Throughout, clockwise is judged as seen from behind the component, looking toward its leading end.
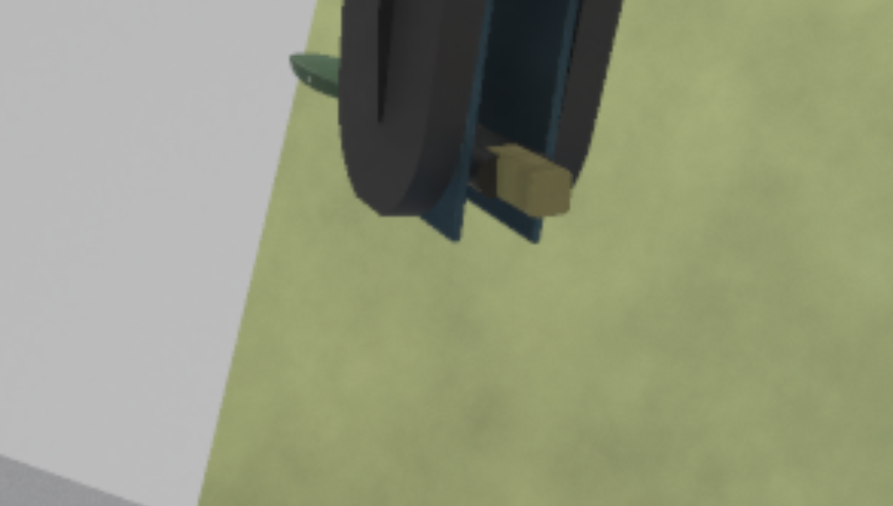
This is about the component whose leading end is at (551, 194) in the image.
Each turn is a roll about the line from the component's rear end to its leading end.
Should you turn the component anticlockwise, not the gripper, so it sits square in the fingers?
yes
